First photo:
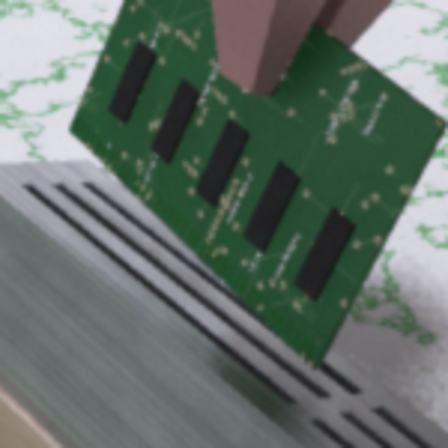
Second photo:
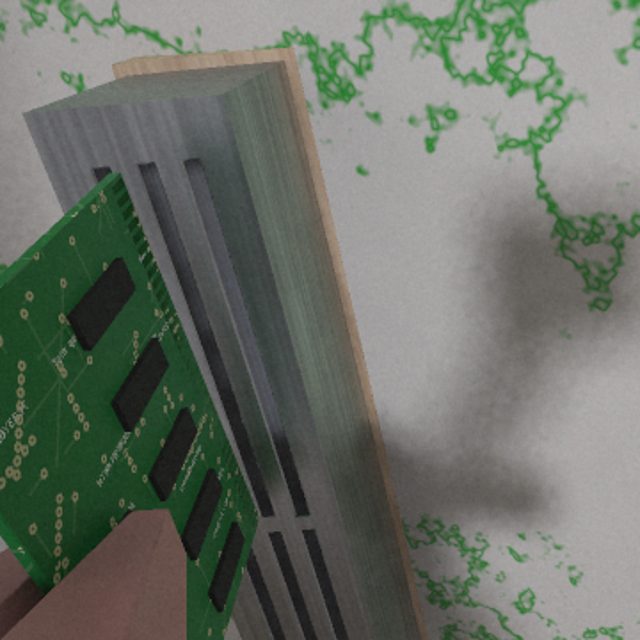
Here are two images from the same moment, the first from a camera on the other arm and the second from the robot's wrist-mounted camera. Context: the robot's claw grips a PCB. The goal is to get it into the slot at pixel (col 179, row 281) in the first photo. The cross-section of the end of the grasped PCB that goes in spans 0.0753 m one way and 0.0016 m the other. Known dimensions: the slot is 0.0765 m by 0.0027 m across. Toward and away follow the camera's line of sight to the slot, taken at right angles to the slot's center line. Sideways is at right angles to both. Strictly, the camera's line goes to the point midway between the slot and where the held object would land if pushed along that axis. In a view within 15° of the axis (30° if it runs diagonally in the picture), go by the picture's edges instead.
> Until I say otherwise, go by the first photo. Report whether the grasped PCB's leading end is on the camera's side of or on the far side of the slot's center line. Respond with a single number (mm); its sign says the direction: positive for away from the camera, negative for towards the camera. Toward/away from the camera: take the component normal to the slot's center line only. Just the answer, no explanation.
1.9
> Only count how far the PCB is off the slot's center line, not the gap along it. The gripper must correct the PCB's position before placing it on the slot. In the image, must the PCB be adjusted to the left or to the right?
To the right
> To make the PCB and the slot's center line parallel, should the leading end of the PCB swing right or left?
Right
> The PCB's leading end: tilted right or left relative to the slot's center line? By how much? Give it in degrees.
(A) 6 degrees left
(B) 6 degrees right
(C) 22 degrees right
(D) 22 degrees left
A
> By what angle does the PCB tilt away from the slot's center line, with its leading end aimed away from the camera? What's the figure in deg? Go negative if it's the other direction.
1
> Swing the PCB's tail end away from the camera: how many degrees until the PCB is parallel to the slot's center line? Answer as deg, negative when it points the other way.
1
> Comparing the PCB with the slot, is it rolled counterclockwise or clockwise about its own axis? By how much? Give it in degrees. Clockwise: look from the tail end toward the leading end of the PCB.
Clockwise, 1 degree
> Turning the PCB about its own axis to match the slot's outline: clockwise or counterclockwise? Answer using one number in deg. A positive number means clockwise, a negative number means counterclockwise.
-1
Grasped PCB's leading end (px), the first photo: (182, 240)
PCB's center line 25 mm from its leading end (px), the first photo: (239, 121)
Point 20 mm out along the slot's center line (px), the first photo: (213, 181)
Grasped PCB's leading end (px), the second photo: (197, 374)
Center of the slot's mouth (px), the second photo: (215, 365)
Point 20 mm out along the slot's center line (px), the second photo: (168, 433)
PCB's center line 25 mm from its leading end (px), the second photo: (143, 482)
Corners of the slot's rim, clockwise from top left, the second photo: (138, 168), (154, 167), (273, 515), (261, 516)
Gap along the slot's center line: 6.8 mm
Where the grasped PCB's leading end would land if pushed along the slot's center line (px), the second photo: (212, 353)
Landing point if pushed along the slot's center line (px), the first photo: (171, 273)
